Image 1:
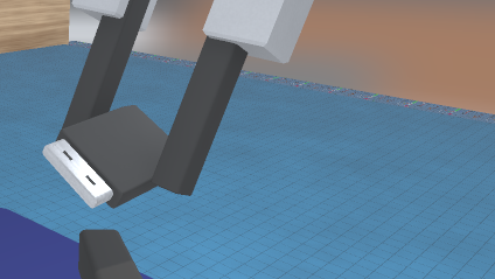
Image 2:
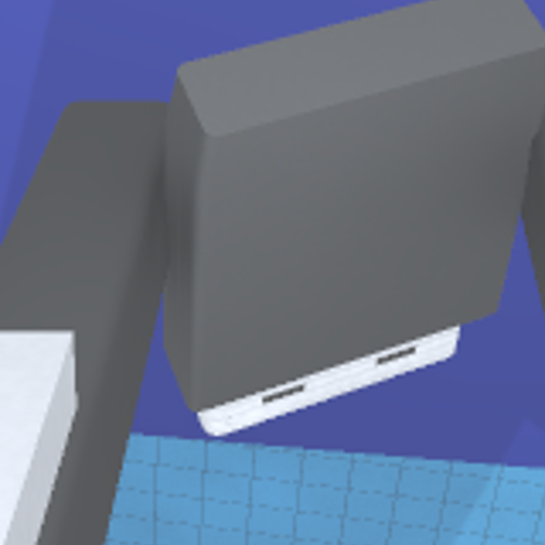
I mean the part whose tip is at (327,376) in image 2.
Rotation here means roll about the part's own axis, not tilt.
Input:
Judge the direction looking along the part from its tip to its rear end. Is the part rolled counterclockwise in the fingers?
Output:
No
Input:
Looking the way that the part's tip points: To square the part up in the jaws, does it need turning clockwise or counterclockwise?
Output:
Clockwise
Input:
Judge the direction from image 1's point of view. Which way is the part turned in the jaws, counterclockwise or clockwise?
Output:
Clockwise
